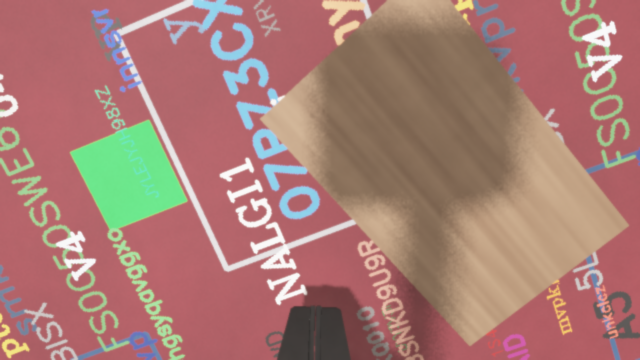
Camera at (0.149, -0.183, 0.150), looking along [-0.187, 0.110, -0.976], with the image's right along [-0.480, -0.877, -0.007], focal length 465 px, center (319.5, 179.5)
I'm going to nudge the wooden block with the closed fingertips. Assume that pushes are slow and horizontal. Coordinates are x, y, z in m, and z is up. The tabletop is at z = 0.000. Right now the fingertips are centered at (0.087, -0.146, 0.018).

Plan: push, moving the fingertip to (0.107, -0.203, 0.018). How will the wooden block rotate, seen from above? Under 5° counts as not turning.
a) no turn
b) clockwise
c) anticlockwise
c
